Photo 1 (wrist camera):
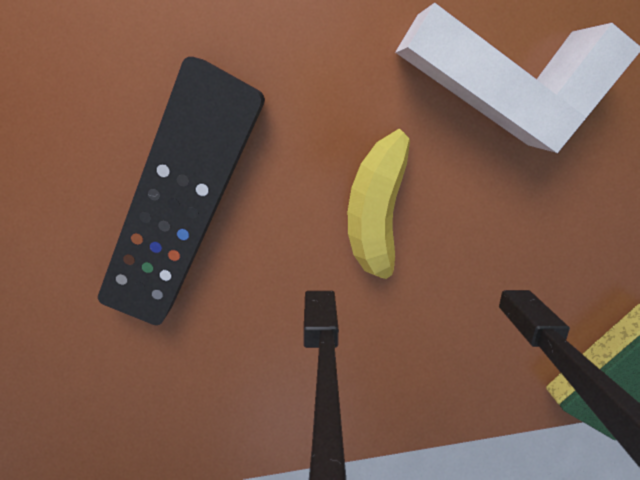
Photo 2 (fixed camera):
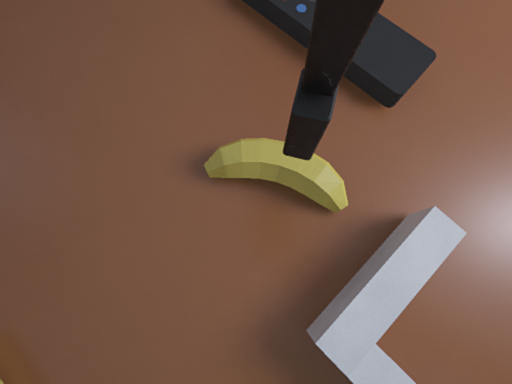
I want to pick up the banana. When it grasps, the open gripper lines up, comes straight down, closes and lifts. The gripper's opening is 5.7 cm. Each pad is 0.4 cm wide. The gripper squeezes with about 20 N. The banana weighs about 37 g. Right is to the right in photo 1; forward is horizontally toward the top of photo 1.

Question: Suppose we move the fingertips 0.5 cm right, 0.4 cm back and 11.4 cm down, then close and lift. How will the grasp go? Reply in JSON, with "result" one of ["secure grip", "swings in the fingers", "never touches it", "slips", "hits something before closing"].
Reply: {"result": "secure grip"}
